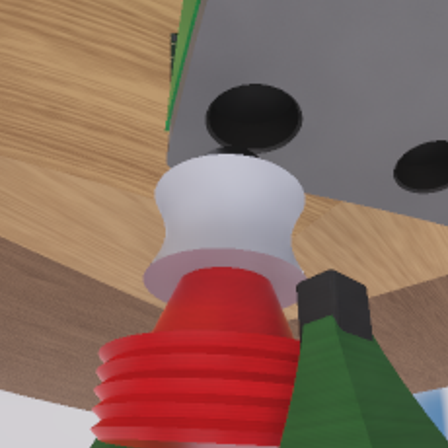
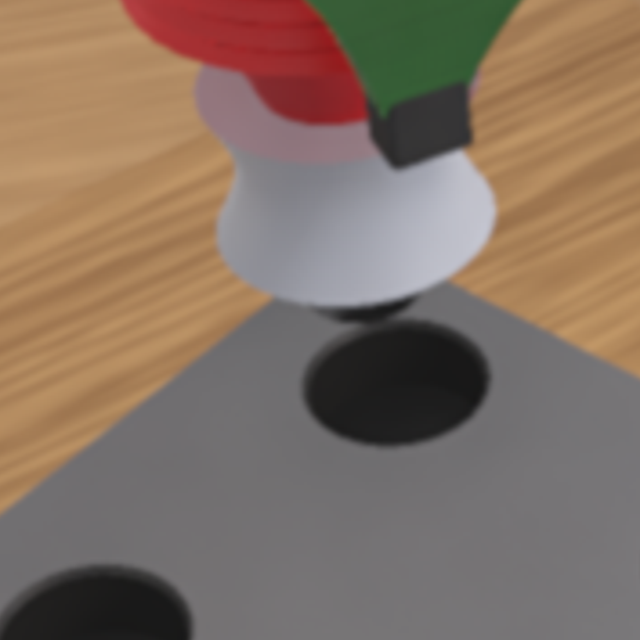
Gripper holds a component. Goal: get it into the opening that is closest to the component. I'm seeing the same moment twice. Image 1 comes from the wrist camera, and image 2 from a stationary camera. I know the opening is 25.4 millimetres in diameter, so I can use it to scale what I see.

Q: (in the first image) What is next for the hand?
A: Tilt the component's tail end 3 deg right and 3 deg closer to the camera, pivoting on its tip. Shift the component 6.7 mm right and 7.0 mm closer to the camera. Then guide it straight in.
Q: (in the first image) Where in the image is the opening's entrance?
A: (254, 121)
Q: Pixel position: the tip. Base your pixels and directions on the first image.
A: (231, 166)
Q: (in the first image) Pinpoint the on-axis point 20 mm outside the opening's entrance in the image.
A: (256, 174)
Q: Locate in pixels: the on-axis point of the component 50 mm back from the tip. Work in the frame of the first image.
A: (223, 340)
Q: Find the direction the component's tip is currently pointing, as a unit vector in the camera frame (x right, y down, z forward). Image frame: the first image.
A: [0.05, -0.93, 0.37]
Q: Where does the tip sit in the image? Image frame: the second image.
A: (364, 287)
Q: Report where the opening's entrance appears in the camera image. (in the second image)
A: (396, 381)
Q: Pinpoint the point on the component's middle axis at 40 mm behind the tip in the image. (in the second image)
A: (335, 59)
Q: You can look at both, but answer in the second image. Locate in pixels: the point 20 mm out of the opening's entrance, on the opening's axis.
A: (386, 278)
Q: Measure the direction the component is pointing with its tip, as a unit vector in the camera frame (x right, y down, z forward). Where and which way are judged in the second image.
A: [0.04, 0.80, 0.60]
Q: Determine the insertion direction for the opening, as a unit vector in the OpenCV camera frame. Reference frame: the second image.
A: [0.01, 0.77, 0.64]
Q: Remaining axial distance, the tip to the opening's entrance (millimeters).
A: 10.7 mm
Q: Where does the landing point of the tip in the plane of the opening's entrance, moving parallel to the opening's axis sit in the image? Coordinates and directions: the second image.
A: (370, 341)
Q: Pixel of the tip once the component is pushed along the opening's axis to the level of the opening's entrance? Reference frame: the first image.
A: (231, 139)
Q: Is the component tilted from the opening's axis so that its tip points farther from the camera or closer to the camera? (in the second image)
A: Closer
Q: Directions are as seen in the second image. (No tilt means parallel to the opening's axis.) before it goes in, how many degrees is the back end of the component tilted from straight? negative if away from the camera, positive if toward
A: -3°
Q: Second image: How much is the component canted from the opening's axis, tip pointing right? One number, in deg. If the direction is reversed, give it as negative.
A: 1
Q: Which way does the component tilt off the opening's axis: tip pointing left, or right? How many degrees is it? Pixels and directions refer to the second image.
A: Right, 1 deg
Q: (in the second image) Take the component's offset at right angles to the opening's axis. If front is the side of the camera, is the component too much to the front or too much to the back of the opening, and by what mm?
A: Too much to the back, 9.1 mm.
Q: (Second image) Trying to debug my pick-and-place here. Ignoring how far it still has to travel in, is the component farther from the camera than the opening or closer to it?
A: Farther
